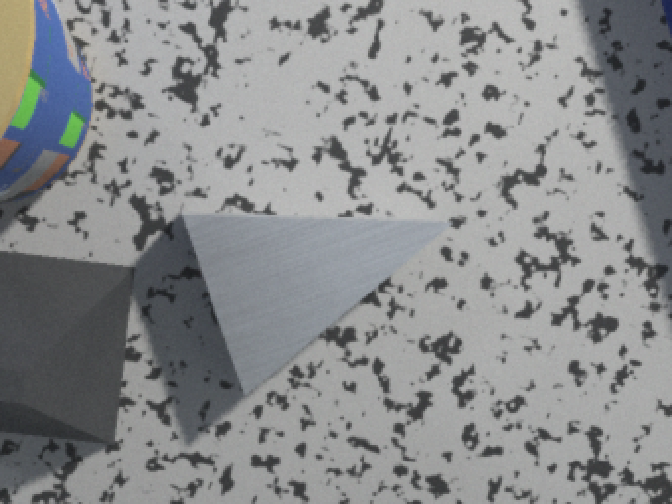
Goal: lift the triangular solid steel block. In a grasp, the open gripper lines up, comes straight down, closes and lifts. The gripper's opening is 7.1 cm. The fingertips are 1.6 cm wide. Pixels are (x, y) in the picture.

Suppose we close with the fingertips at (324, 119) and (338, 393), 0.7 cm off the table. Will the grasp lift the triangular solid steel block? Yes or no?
Yes
